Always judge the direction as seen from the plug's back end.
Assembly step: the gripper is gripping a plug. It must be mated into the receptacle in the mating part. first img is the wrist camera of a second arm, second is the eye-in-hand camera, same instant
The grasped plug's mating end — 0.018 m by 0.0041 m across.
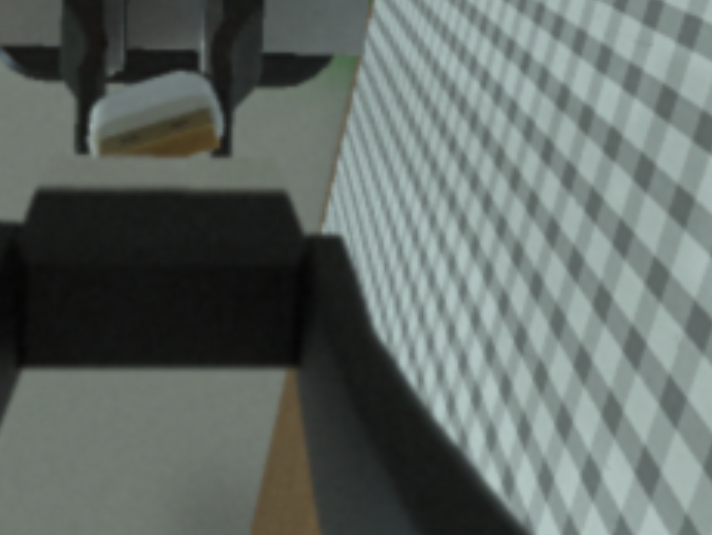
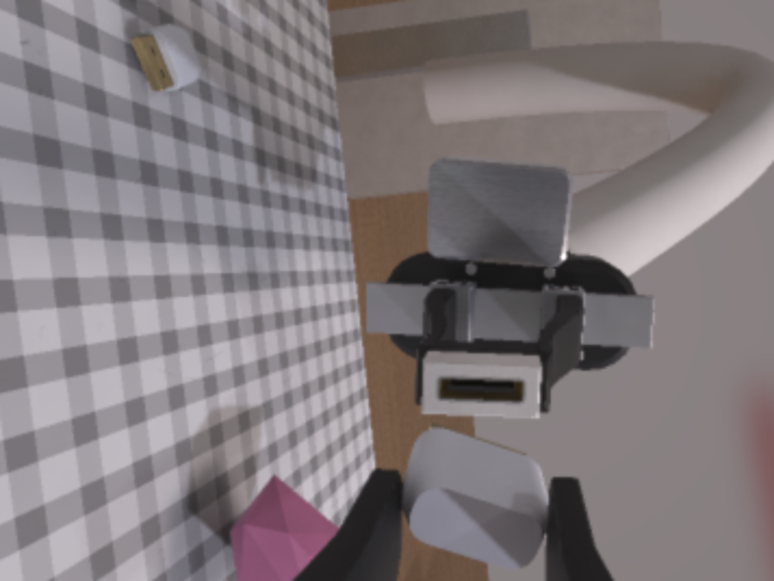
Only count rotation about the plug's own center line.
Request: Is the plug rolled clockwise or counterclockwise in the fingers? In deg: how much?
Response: 18 deg clockwise

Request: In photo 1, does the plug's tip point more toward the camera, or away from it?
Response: Toward

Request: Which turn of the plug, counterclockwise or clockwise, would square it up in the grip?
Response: Counterclockwise
